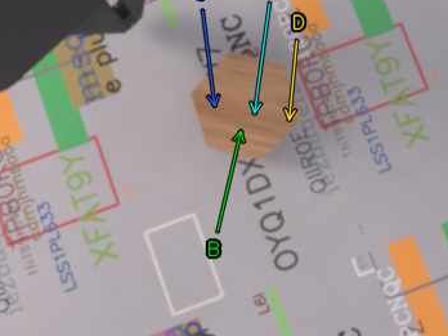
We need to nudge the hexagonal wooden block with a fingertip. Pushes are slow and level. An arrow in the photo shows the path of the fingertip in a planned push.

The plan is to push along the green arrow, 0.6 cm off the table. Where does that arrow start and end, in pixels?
From (217, 231) to (241, 131)

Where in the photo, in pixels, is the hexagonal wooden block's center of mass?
(245, 106)

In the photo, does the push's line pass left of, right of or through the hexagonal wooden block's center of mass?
Through it

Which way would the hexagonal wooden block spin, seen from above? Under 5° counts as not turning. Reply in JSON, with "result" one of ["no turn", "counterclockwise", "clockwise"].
{"result": "no turn"}
